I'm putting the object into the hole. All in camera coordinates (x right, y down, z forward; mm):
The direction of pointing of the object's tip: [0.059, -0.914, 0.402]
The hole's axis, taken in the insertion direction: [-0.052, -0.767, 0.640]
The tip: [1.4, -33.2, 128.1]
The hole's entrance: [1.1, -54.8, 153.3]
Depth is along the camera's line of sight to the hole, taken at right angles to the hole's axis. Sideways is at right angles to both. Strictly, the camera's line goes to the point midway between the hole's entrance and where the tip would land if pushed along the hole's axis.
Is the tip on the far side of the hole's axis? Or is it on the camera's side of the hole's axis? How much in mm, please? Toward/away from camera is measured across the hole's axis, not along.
Camera's side, 5.7 mm
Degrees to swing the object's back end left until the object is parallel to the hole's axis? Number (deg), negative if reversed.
-8
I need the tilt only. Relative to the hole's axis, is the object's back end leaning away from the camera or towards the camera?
Away
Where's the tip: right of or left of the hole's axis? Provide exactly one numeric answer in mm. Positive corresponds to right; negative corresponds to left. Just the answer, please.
-0.9
